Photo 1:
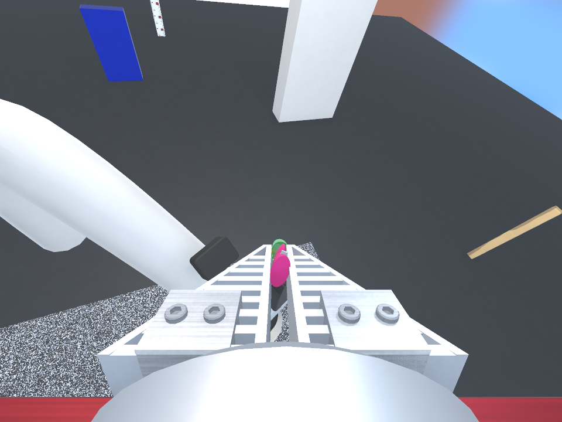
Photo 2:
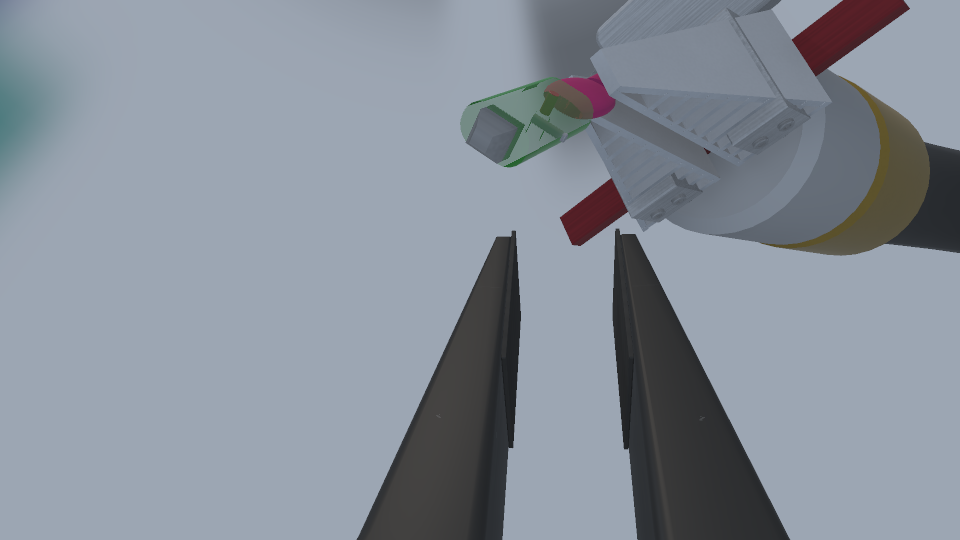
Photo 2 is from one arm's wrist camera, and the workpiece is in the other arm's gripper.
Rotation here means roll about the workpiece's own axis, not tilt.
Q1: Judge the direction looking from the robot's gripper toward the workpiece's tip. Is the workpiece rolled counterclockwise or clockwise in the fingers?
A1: clockwise
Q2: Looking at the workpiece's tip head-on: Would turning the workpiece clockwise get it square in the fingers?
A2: yes
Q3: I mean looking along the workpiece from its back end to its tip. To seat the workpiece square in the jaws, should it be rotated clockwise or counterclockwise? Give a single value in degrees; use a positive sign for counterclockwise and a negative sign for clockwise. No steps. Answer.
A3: 21
